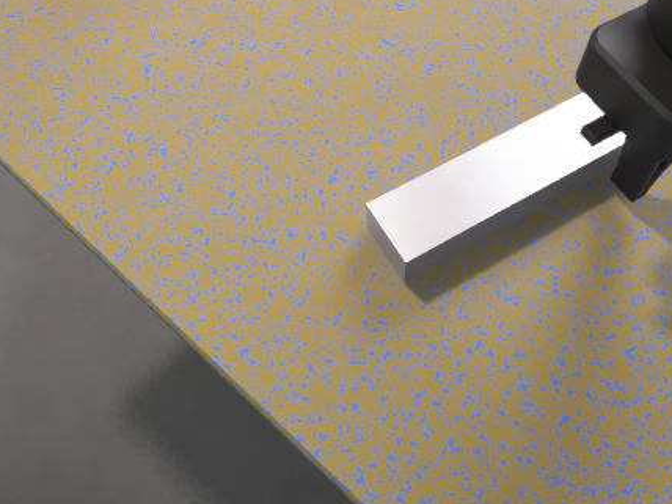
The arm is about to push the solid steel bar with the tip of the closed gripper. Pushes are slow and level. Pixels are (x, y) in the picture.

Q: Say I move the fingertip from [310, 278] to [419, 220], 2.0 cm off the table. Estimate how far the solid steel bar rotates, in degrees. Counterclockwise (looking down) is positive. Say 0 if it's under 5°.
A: 0
